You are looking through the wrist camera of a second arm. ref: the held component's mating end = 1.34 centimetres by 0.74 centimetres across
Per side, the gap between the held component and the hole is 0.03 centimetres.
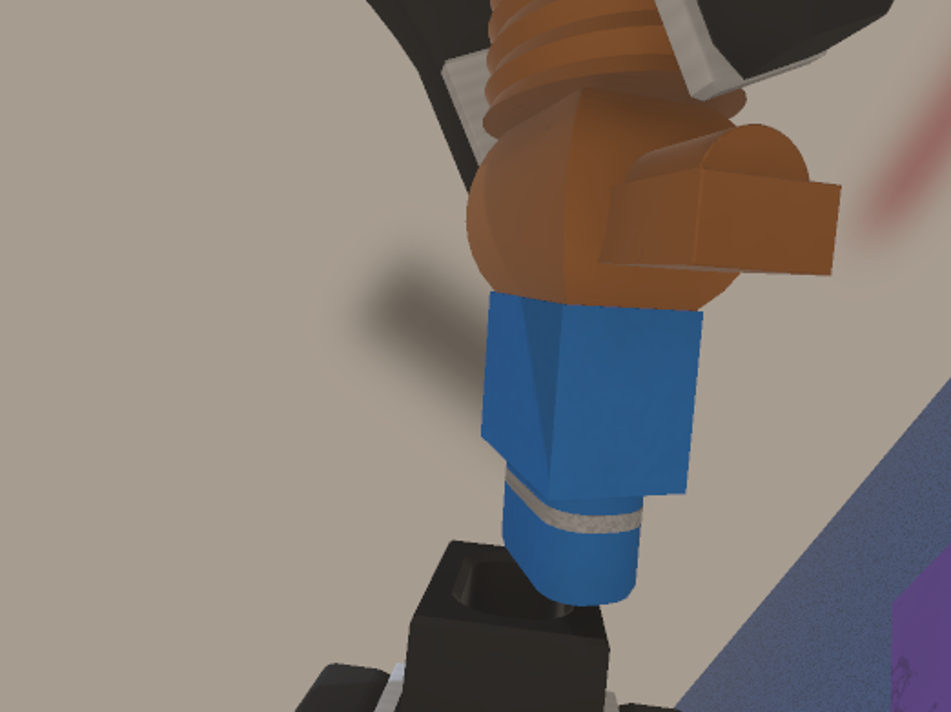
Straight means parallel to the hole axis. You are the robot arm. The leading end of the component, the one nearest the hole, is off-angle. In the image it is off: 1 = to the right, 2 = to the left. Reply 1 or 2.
1
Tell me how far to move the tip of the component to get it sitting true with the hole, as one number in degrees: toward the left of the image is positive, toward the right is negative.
2°
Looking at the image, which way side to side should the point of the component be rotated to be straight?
Left
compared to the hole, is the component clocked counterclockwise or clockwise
counterclockwise
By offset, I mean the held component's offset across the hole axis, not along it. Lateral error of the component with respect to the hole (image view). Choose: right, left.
Right
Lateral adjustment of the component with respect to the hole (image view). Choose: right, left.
Left
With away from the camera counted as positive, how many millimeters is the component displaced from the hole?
-3 mm
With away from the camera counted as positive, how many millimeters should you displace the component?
3 mm
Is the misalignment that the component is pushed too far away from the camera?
No
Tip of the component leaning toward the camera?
No
